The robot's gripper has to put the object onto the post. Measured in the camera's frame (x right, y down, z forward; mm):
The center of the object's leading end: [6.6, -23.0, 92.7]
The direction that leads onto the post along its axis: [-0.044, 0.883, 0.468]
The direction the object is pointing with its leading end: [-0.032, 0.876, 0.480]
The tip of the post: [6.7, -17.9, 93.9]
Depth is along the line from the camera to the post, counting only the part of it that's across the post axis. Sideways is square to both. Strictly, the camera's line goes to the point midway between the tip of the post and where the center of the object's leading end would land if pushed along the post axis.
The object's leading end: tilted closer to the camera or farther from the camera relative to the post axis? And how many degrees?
0.8 degrees farther

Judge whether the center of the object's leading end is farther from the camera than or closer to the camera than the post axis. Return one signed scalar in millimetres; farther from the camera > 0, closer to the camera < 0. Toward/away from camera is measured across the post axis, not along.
1.3

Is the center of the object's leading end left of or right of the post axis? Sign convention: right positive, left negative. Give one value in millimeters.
-0.4

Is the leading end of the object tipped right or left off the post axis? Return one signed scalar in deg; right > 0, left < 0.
0.6
